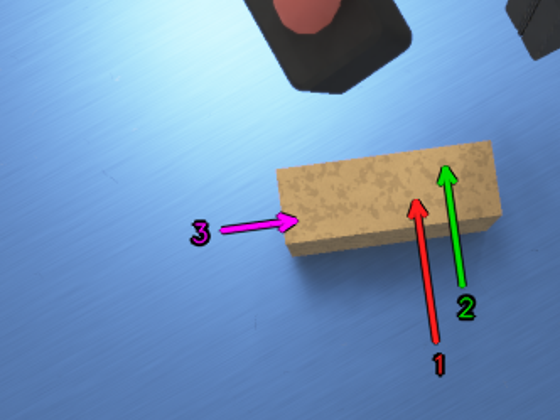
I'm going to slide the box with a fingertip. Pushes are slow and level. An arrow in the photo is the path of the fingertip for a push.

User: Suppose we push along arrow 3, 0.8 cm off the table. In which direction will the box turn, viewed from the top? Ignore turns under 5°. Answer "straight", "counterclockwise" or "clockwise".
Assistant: straight
